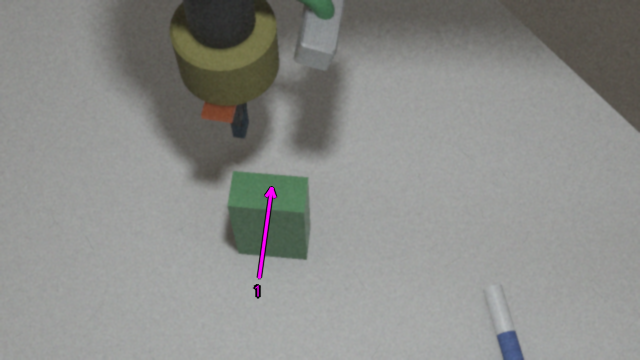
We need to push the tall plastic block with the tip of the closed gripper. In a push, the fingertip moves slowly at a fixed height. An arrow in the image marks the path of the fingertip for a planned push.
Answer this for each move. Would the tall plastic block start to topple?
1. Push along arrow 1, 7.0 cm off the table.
Yes.
